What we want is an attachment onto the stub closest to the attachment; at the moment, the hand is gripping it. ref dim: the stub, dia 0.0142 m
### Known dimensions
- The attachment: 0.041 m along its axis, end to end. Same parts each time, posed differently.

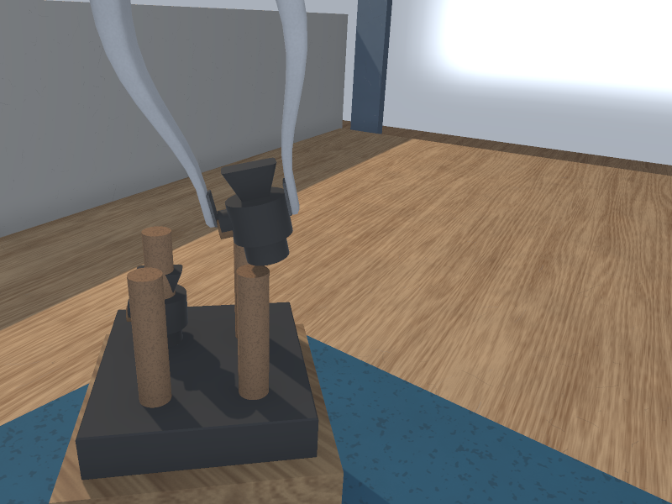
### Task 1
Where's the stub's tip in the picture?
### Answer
[252, 270]
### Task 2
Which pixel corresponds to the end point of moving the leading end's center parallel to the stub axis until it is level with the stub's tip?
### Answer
[268, 266]

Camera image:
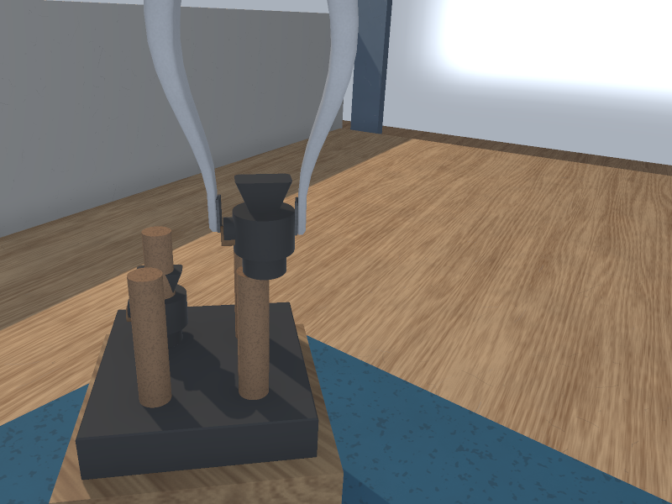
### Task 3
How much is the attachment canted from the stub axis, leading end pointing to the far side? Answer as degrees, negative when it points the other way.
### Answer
1
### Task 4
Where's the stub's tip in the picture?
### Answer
[252, 270]
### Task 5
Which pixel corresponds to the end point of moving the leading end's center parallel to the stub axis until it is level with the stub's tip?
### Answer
[264, 271]

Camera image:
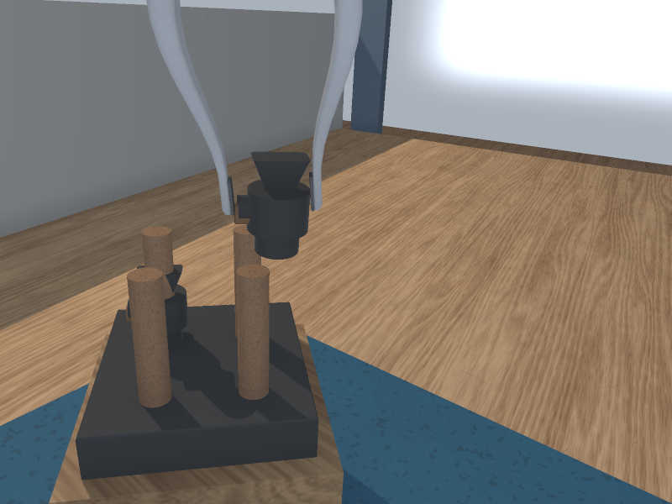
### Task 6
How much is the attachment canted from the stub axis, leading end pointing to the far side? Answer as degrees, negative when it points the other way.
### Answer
3
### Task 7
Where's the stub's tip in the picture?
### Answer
[252, 270]
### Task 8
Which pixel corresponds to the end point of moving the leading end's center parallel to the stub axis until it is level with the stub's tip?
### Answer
[276, 270]

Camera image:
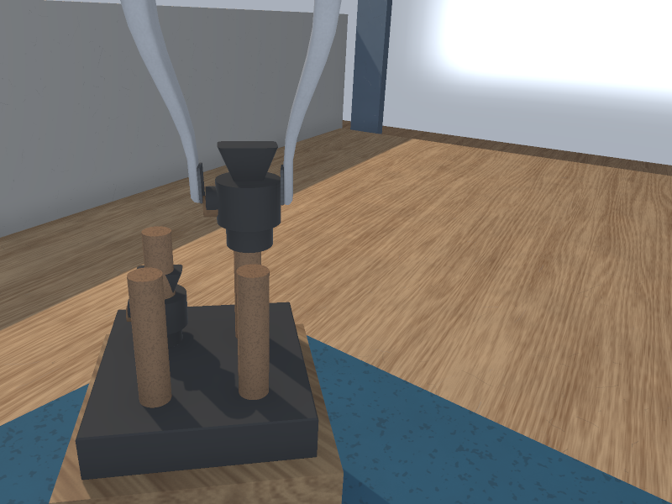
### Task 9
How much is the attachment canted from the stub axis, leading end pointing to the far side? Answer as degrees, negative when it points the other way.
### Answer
0
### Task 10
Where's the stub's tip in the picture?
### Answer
[252, 270]
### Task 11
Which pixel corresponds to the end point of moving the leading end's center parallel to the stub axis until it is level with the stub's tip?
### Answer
[250, 277]

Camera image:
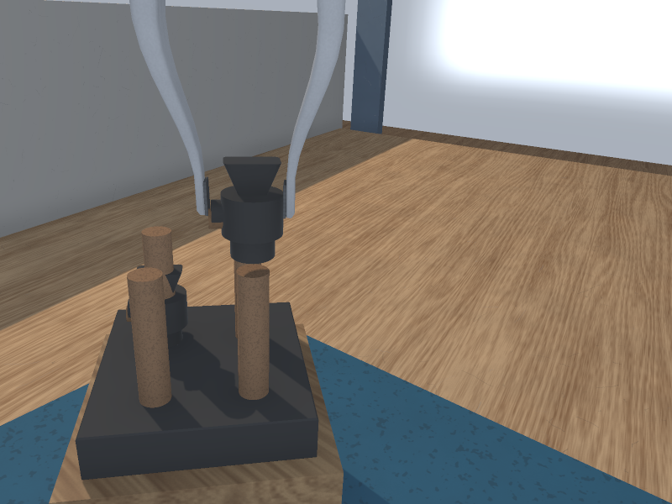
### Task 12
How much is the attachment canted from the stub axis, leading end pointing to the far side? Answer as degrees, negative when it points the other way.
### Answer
0
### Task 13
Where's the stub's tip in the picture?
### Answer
[252, 270]
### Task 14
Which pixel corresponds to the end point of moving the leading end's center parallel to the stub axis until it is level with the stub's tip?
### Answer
[252, 270]

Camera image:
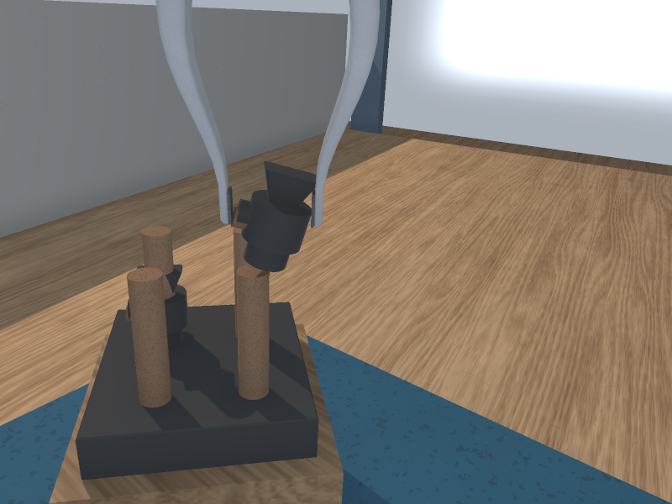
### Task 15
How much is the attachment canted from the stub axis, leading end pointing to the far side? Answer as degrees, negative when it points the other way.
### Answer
2
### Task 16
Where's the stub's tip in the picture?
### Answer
[252, 270]
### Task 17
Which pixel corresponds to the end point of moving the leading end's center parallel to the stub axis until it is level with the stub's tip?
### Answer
[264, 271]

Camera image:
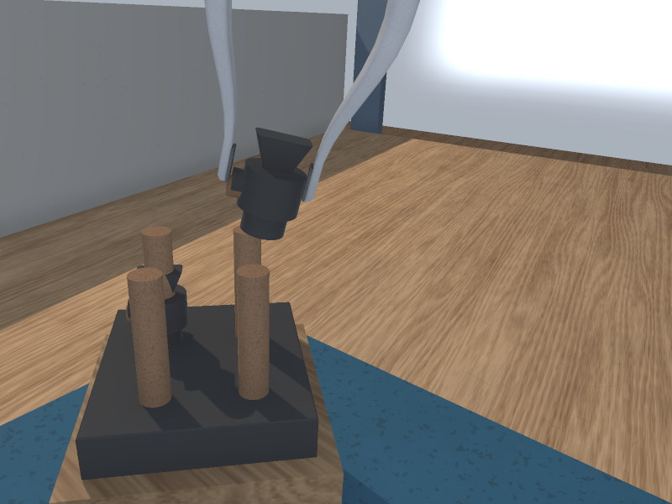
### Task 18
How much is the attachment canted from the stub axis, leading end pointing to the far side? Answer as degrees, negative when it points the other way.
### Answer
2
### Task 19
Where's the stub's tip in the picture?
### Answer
[252, 270]
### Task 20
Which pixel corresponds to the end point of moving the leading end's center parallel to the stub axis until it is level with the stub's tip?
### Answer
[261, 269]

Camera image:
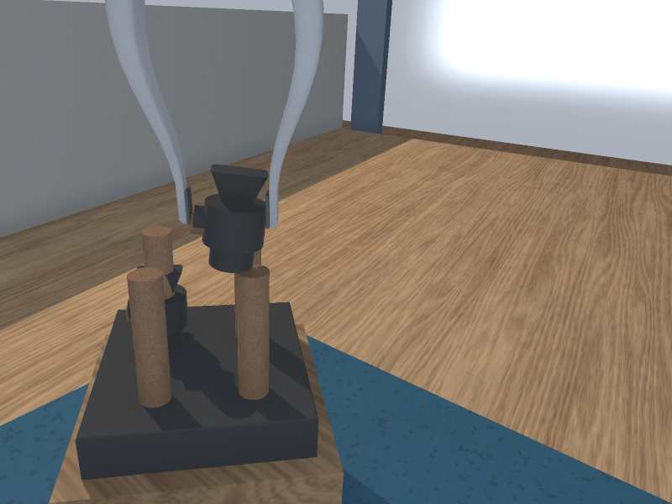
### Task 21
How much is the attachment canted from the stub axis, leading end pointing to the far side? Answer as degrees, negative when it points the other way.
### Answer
0
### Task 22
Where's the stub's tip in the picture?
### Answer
[252, 270]
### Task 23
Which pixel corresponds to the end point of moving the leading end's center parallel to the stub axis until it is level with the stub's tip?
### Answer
[231, 270]
